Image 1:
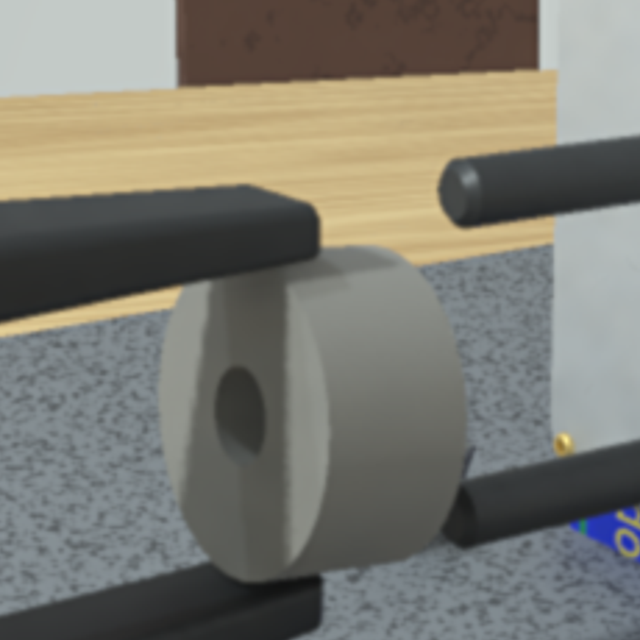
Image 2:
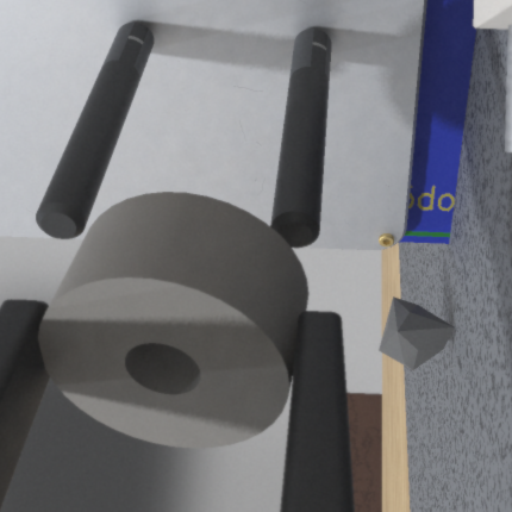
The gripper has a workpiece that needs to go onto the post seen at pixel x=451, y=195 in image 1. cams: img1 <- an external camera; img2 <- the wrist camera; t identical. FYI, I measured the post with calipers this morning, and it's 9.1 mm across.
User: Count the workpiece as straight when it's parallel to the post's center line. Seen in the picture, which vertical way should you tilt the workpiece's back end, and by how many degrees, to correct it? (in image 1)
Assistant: Down, 5.7°

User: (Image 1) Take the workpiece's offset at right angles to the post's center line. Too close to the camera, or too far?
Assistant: Too far.

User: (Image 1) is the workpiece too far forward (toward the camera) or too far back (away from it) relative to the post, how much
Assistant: too far back, 10.4 mm

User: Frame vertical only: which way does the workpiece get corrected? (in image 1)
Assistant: Toward the top

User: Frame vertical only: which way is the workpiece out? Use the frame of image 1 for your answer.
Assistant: Toward the bottom

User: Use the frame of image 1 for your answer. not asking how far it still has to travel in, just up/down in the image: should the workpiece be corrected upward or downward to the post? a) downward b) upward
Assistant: b

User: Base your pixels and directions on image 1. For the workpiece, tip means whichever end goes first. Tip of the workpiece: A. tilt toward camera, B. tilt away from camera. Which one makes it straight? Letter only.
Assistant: A

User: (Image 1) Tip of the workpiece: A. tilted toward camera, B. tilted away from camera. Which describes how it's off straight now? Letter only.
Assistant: B
